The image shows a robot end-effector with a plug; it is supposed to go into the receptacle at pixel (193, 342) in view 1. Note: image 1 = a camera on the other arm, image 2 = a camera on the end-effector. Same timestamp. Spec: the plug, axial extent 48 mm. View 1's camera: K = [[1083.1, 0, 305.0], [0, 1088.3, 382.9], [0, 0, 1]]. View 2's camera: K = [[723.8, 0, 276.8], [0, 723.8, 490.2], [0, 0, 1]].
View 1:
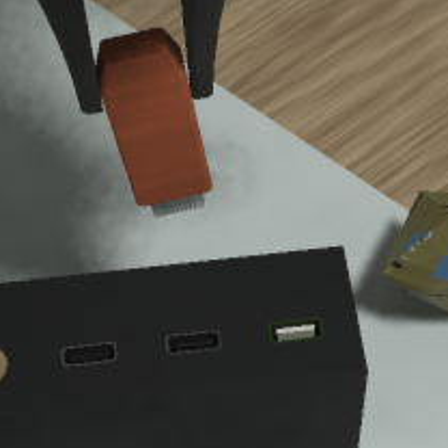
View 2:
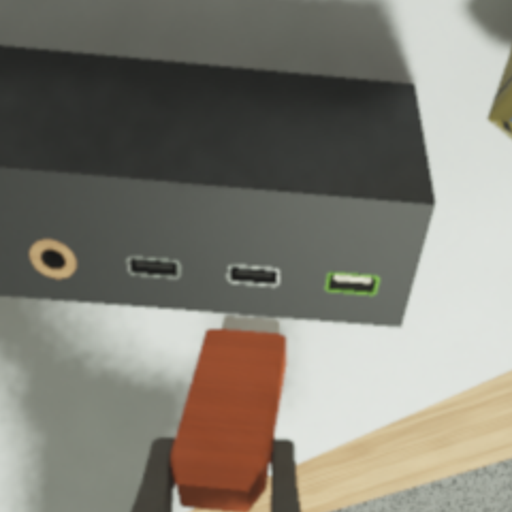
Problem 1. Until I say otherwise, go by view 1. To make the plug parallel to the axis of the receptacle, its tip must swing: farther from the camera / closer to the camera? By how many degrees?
1 degree farther

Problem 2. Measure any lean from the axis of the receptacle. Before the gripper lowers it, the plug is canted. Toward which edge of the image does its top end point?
Left

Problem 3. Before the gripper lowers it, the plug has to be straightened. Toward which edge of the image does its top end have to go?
Right

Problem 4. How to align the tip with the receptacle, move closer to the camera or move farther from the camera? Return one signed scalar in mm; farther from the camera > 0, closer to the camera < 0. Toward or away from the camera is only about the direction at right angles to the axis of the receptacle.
-14.5

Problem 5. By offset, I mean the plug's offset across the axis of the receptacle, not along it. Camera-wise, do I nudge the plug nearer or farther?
nearer

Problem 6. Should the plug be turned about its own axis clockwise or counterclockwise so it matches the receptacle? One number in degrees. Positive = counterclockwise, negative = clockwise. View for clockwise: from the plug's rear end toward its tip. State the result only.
-4
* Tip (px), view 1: (178, 206)
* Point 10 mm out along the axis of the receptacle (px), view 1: (190, 320)
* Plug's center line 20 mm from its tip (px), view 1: (161, 146)
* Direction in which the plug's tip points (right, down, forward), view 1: [0.08, 0.49, 0.87]
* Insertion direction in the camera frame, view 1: [-0.01, 0.49, 0.87]
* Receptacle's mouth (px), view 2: (253, 275)
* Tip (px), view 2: (251, 324)
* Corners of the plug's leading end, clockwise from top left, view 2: (223, 314), (279, 318), (279, 333), (225, 329)
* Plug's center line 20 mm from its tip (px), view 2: (237, 388)
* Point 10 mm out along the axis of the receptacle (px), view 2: (251, 300)
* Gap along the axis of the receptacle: 35.8 mm
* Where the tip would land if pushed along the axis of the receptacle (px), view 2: (259, 227)
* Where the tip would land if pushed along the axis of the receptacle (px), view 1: (191, 294)
